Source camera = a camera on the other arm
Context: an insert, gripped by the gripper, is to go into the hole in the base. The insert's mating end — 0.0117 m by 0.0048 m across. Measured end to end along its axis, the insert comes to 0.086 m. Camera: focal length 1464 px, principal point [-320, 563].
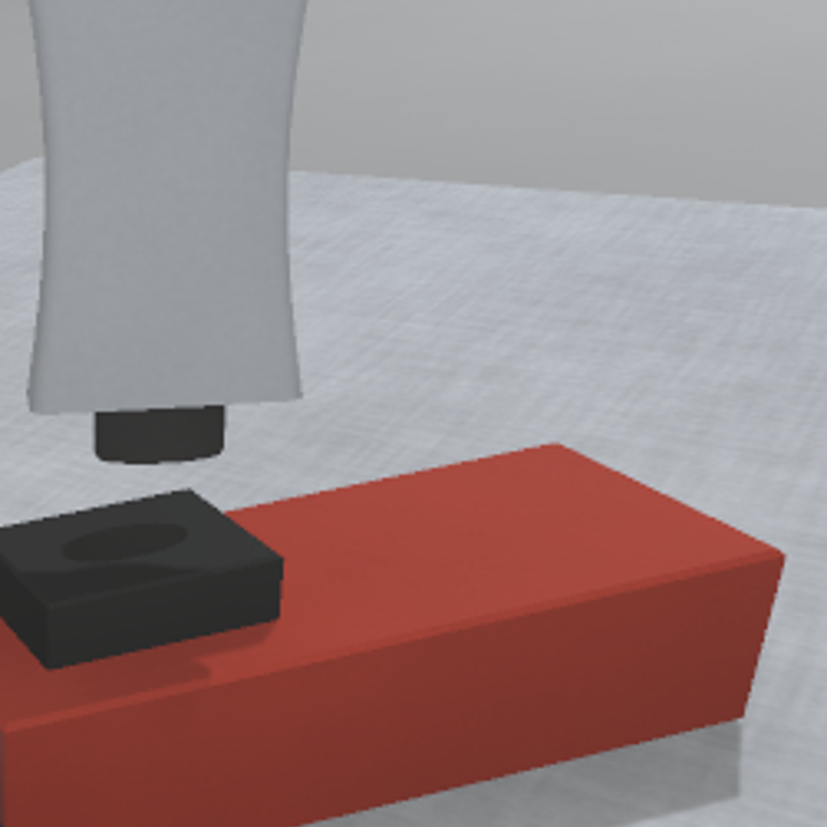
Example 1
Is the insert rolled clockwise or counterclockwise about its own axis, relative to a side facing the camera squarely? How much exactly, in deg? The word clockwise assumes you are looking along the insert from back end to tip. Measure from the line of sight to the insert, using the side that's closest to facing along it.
Counterclockwise, 7 degrees
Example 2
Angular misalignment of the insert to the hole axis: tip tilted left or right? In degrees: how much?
Right, 1 degree
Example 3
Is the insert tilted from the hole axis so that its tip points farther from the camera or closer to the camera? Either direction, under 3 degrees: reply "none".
Closer
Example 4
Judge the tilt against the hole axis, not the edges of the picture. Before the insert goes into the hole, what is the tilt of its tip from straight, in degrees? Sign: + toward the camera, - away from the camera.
+4°
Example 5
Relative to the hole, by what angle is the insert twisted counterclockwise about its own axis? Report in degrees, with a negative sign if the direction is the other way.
-21
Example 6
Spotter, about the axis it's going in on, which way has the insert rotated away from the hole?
Clockwise
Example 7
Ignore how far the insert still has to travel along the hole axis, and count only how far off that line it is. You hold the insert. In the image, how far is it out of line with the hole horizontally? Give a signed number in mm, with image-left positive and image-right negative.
-3 mm
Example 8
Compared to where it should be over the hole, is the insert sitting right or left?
right
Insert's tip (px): [158, 455]
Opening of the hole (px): [123, 542]
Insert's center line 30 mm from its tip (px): [163, 128]
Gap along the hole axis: 9 mm
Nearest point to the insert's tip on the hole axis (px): [126, 454]
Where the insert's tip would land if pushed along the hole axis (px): [155, 543]
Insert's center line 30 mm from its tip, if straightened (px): [172, 133]
